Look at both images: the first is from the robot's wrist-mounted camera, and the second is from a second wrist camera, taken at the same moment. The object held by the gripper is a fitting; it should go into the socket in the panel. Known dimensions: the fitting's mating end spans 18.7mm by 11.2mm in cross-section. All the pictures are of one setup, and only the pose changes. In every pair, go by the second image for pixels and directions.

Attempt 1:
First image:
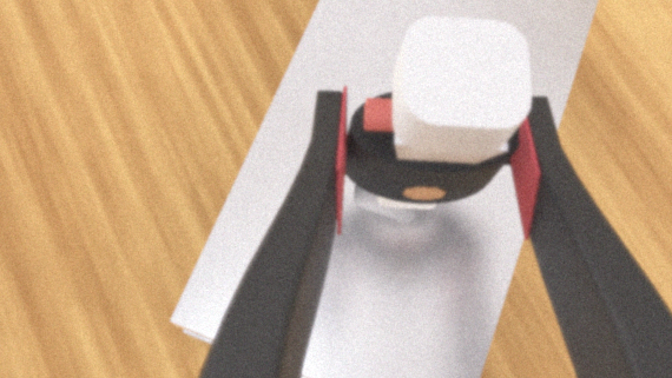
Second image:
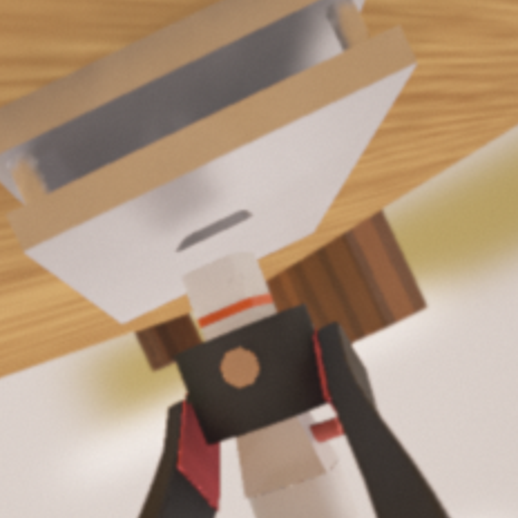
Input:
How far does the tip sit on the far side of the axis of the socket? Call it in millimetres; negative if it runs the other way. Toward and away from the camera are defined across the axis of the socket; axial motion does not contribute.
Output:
-0.5
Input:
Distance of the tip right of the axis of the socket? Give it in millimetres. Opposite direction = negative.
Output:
-3.9
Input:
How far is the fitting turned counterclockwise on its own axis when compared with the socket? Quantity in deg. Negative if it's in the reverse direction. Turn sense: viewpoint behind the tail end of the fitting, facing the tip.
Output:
19
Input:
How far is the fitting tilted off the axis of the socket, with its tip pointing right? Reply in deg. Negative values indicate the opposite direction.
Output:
5

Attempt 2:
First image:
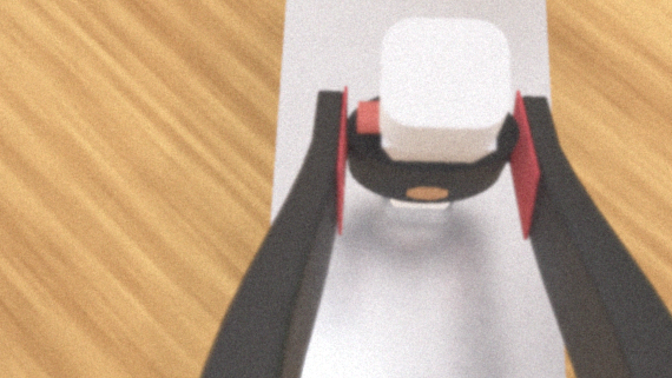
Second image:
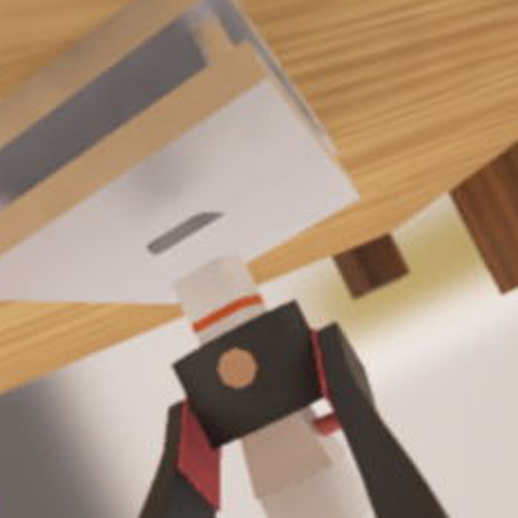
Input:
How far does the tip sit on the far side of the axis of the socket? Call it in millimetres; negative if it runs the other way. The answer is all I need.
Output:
-0.4
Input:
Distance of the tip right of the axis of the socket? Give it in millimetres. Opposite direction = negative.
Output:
0.2
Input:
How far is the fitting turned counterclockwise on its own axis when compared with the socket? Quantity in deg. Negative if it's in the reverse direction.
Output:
0
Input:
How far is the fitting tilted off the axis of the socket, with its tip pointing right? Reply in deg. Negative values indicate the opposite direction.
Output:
0

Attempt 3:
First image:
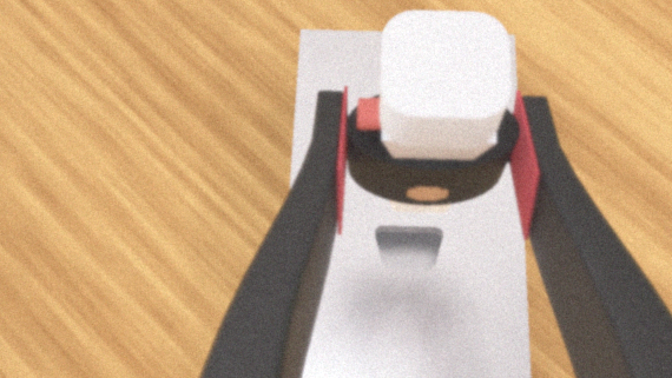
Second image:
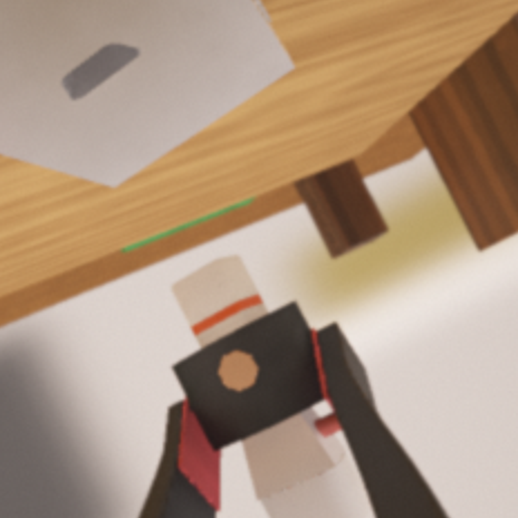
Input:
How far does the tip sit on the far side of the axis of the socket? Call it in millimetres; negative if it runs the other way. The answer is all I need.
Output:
0.0
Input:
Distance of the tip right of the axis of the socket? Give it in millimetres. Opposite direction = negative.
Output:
0.0
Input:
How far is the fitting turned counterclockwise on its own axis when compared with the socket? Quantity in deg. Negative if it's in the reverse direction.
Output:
0
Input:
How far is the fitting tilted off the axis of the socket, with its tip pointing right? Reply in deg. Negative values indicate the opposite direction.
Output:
0

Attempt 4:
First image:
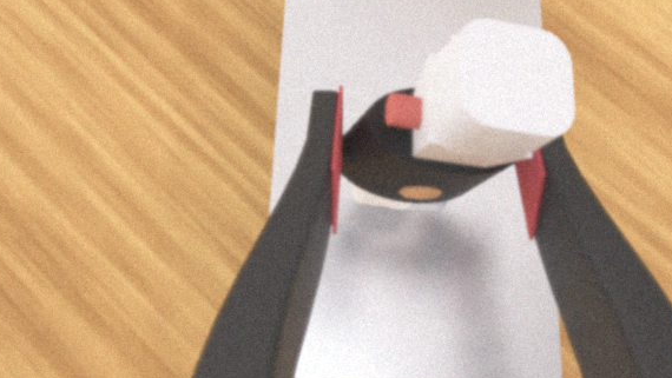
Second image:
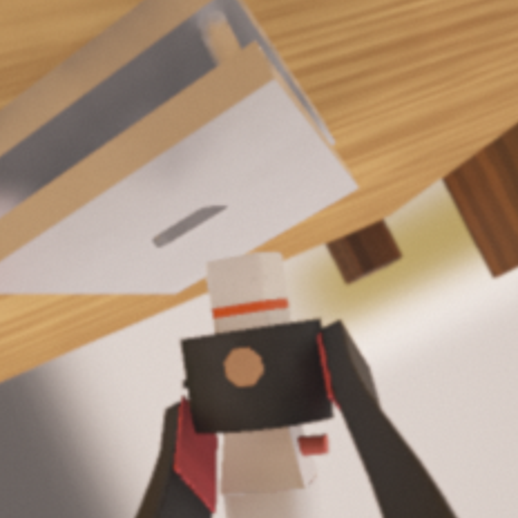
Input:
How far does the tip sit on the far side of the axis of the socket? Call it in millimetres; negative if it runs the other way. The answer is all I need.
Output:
-6.8
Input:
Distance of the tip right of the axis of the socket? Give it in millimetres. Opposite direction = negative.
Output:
7.6
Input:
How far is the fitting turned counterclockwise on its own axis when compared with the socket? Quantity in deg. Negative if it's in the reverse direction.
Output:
0
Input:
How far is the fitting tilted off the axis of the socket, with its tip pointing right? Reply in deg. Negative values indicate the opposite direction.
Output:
19

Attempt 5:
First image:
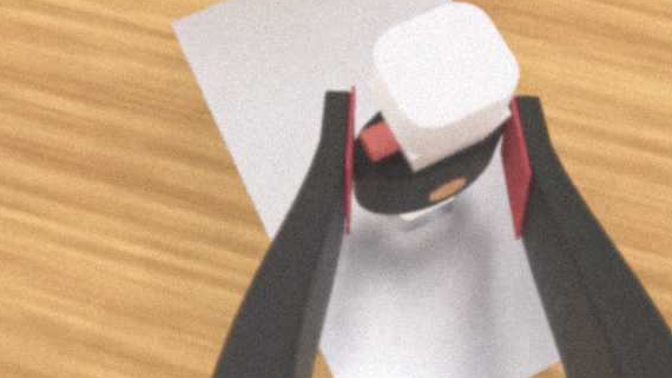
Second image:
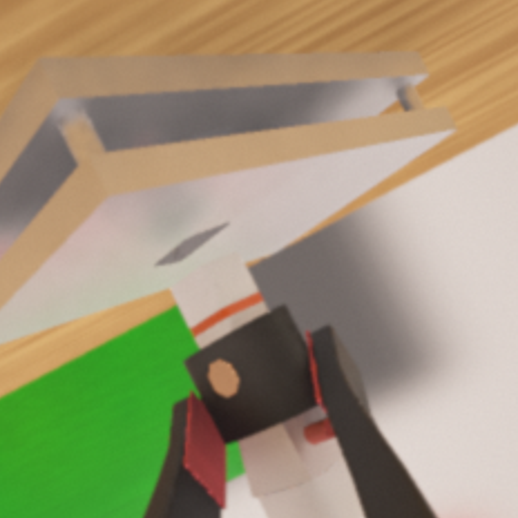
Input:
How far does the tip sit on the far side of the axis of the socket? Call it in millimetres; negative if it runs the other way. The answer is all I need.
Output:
-0.3
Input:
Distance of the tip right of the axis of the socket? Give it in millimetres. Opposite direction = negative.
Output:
-0.2
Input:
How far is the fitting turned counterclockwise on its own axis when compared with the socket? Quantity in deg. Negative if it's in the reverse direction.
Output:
0
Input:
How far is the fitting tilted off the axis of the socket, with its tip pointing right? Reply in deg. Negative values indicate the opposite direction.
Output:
0
